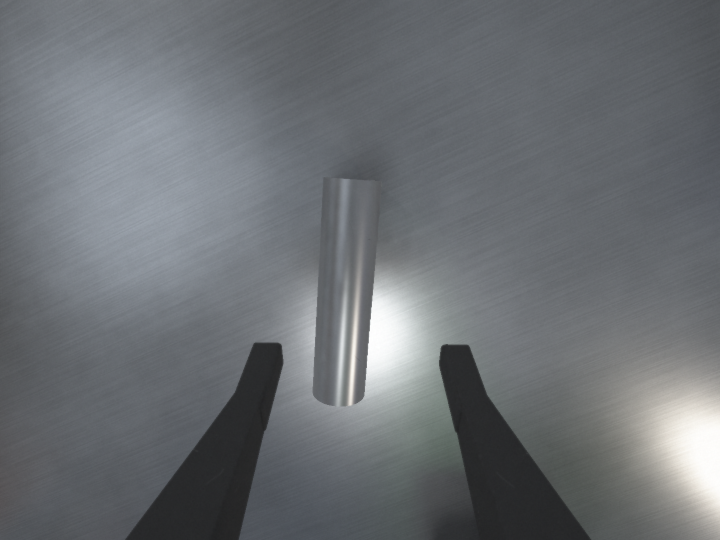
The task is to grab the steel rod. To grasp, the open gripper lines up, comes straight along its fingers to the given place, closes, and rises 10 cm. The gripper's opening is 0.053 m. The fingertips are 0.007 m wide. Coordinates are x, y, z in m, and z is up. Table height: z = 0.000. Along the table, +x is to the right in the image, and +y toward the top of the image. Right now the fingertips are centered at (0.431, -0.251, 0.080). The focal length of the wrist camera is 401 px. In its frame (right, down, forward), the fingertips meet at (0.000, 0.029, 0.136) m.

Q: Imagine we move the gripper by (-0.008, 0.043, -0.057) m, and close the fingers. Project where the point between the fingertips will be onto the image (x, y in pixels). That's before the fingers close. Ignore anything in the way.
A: (344, 211)

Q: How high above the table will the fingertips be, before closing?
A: 0.023 m

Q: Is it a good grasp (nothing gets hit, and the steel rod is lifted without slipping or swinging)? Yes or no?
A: No

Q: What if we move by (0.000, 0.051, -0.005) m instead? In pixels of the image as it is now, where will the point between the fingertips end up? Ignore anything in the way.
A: (361, 201)

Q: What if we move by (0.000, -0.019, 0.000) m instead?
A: (361, 404)

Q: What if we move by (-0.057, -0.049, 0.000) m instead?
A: (206, 478)

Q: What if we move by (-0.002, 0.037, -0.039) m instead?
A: (356, 229)
